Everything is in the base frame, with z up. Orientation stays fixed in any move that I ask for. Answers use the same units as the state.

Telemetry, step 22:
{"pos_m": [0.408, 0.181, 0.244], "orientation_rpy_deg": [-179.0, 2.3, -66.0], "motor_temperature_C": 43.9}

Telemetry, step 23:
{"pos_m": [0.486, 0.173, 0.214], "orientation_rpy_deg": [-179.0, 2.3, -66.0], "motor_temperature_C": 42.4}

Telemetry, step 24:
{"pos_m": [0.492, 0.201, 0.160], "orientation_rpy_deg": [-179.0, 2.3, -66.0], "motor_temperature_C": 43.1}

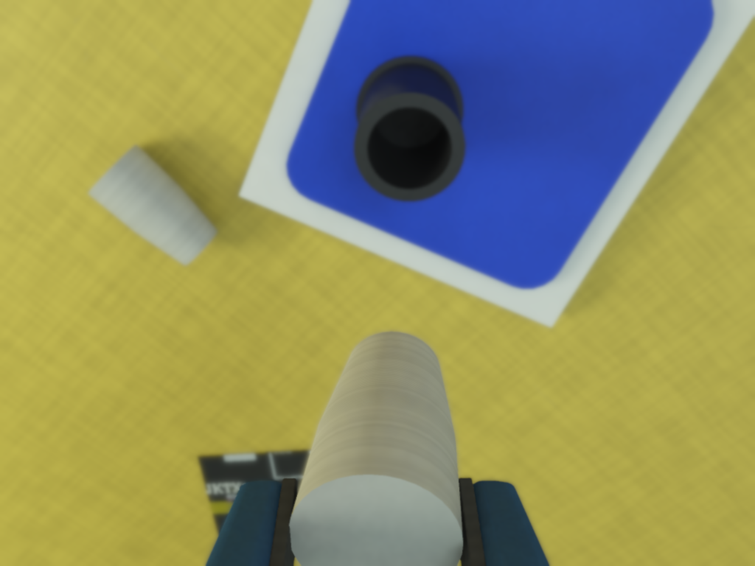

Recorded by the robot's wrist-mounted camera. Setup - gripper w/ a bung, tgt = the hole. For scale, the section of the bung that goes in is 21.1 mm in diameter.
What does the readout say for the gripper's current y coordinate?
0.201
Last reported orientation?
[-179.0, 2.3, -66.0]
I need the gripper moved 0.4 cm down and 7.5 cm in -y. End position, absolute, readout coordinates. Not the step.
[0.492, 0.126, 0.156]
